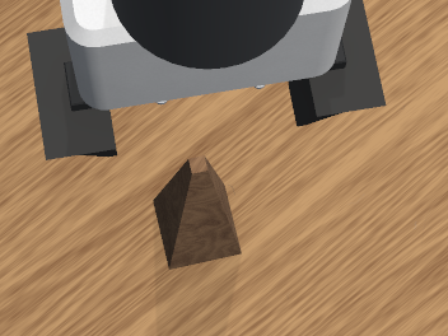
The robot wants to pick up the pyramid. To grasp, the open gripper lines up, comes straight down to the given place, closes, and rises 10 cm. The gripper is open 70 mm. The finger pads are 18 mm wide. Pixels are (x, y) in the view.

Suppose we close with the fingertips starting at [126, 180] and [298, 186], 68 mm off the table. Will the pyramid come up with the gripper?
Yes.
